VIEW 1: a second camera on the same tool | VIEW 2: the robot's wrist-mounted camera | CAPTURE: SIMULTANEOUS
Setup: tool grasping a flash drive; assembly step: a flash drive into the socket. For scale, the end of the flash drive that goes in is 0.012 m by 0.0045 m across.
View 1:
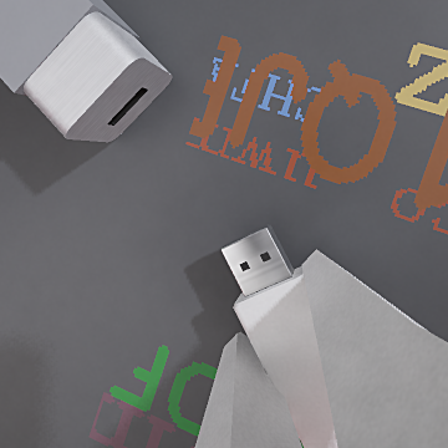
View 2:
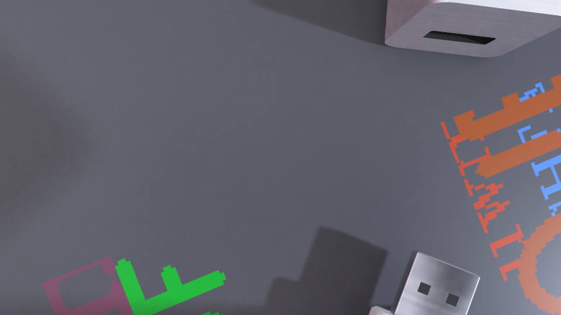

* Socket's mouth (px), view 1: (127,106)
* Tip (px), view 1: (245,236)
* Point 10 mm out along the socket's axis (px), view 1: (155,135)
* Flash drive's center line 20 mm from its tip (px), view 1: (286,317)
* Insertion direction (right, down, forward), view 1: [-0.68, -0.71, 0.17]
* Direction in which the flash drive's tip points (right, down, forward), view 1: [-0.45, -0.89, 0.10]
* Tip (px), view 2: (446,262)
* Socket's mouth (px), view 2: (459,37)
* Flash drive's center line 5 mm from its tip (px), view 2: (436,289)
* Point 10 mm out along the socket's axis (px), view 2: (455,90)
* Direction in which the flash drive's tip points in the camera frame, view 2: [0.37, -0.93, 0.09]
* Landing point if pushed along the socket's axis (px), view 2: (461,34)
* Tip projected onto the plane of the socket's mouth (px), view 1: (123,107)
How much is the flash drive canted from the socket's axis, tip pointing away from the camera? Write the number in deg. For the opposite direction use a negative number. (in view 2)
5
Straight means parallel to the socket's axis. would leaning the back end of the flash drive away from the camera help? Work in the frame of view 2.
yes
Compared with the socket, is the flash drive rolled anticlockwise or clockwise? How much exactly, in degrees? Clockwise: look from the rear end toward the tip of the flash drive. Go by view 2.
7 deg anticlockwise
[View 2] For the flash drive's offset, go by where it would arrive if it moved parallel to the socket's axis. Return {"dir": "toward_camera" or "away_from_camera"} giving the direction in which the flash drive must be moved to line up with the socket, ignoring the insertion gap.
{"dir": "away_from_camera"}
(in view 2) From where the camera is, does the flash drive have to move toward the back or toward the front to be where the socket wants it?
back
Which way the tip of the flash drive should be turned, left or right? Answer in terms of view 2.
It should be turned to the left.
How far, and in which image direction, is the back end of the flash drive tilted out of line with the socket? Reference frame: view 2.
16° to the left
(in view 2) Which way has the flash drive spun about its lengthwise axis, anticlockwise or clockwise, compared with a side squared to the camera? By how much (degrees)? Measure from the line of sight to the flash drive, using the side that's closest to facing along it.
15 deg clockwise
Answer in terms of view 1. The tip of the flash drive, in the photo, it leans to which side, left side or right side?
right
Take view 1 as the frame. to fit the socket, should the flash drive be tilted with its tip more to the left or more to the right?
left
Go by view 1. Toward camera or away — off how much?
2 mm toward the camera.
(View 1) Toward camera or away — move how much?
2 mm away from the camera.
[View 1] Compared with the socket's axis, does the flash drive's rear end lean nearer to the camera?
No
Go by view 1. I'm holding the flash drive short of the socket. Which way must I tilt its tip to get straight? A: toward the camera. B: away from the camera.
B
